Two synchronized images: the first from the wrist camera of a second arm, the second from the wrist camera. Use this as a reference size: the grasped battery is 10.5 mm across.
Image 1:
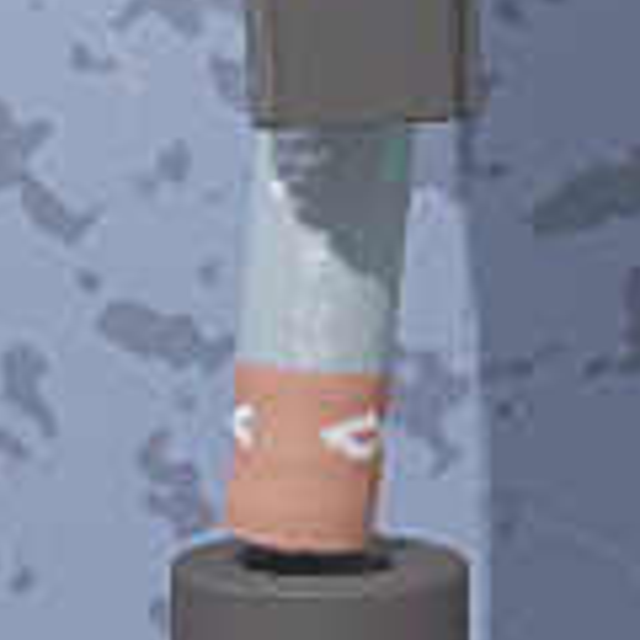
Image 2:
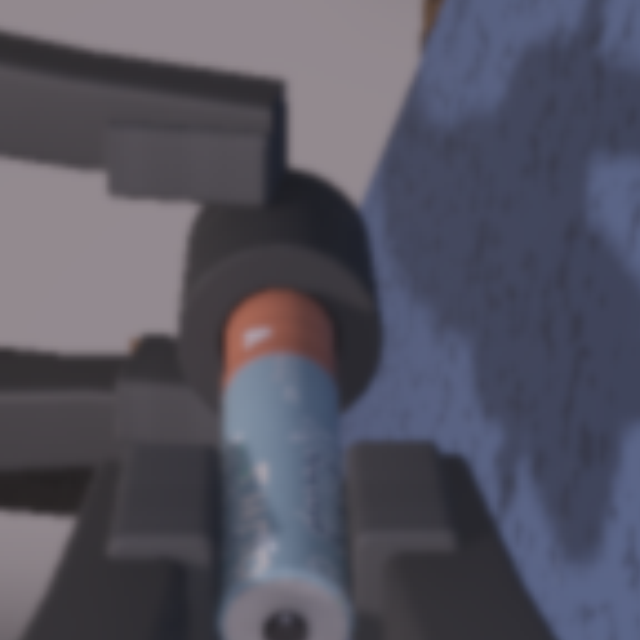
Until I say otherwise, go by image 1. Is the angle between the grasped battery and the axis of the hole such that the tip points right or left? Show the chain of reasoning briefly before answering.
Tip at [297, 538]
20 mm back along its center line: [326, 243]
If it were straight, that would be at [296, 242]
The difference has a component of 29.7 px right
At about 15.06 px/mm, that's 29.7 / 15.06 = 2.0 mm
Its rear end leans asin(2.0 / 20) = 6° that way, so its tip points left
Final answer: Left

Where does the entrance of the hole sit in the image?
[320, 558]

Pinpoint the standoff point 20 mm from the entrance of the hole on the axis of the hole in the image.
[320, 263]

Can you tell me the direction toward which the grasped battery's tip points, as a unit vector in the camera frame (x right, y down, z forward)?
[-0.10, 0.96, 0.26]

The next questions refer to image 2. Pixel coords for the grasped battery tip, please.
[279, 335]

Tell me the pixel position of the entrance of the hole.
[280, 343]

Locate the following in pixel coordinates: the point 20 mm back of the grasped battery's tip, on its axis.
[282, 450]

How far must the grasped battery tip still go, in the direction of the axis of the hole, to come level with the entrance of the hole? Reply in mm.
1.4 mm

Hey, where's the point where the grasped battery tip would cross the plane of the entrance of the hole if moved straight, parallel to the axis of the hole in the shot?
[279, 329]

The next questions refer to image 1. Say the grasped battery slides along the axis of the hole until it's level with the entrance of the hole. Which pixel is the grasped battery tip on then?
[297, 558]
